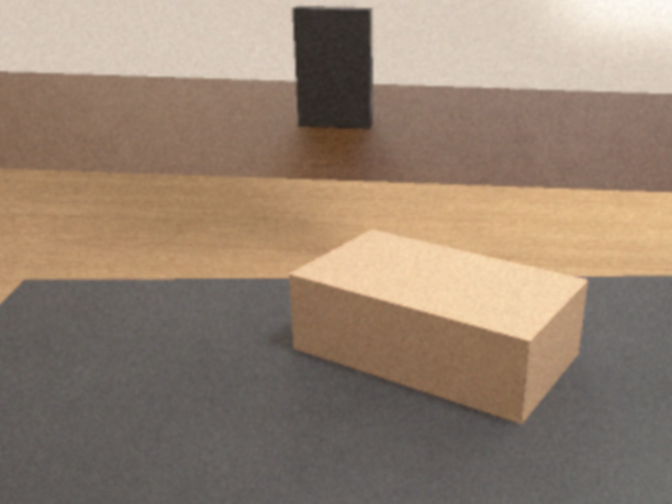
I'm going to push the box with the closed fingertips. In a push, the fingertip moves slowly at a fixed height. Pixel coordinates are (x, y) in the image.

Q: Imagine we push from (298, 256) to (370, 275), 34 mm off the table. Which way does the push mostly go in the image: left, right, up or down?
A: right

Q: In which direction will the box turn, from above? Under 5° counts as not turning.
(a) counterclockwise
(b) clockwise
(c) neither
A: c
